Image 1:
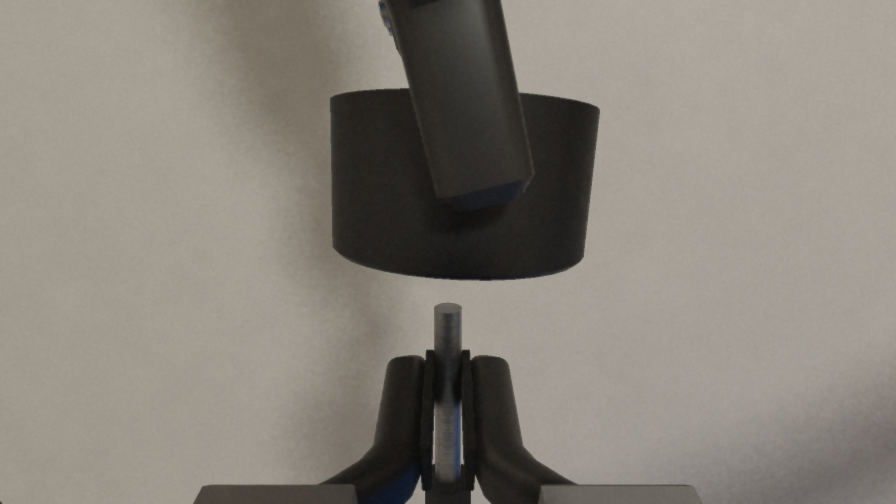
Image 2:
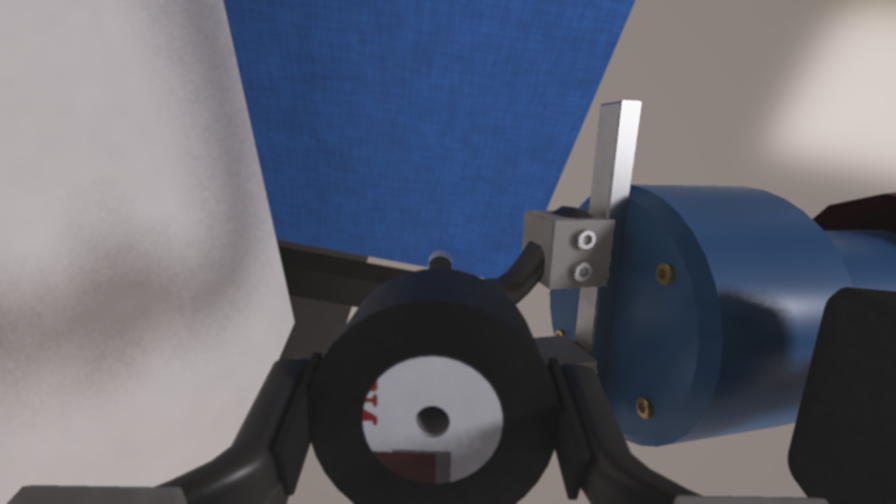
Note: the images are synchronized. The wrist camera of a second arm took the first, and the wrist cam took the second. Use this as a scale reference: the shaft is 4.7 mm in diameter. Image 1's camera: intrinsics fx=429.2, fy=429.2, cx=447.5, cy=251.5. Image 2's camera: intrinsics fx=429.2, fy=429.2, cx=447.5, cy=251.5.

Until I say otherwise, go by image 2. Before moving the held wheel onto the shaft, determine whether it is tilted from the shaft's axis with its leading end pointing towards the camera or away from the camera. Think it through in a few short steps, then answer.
If it were straight, the held wheel would be seen about 28° from end-on
It's seen about 25° from end-on
Its rear end leans 28 - 25 = 3° towards the camera, so its leading end points away from the camera
Answer: Away

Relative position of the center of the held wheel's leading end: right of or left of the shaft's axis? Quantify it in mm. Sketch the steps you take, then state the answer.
Leading end at (438, 360), shaft at (439, 345)
Gap along the axis ≈ 10.1 mm
Pushed straight on, it lands at (438, 339)
Its miss has a component of 0.3 px left
Scale that way ≈ 4.46 px/mm
Offset = 0.3 / 4.46 = 0.1 mm
Answer: Left, 0.1 mm

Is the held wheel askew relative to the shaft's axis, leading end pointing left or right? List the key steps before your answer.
Leading end at (438, 360)
20 mm back along its center line: (432, 417)
If it were straight, that would be at (437, 422)
The difference has a component of 4.7 px left
At about 6.45 px/mm, that's 4.7 / 6.45 = 0.7 mm
Its rear end leans asin(0.7 / 20) = 2° that way, so its leading end points right
Answer: Right

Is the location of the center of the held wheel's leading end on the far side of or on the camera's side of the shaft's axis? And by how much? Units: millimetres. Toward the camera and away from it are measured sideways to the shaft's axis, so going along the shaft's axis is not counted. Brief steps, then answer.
Image 2: leading end at (438, 360), shaft at (439, 345)
Image 1: leading end at (457, 248), shaft at (448, 307)
Let g be the gap along the axis, d the offset away from image 2's camera, and s the offset to the right in image 2
s ≈ -0.1 mm
In image 2 it looks 3.1 mm out along the axis: 0.43 g + 0.9 d = 3.1
In image 1 it looks 9.4 mm out along the axis: 0.93 g - 0.01 d - 0.37 s = 9.4
Solving: g = 10.1 mm, d = -1.4 mm
Answer: Camera's side, 1.4 mm
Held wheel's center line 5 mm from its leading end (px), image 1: (458, 217)
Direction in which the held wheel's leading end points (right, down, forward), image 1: [-0.04, 0.98, 0.21]
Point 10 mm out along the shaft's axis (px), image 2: (438, 367)
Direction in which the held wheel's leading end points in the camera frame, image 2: [0.02, -0.19, 0.98]
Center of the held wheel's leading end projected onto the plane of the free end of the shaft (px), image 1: (456, 307)
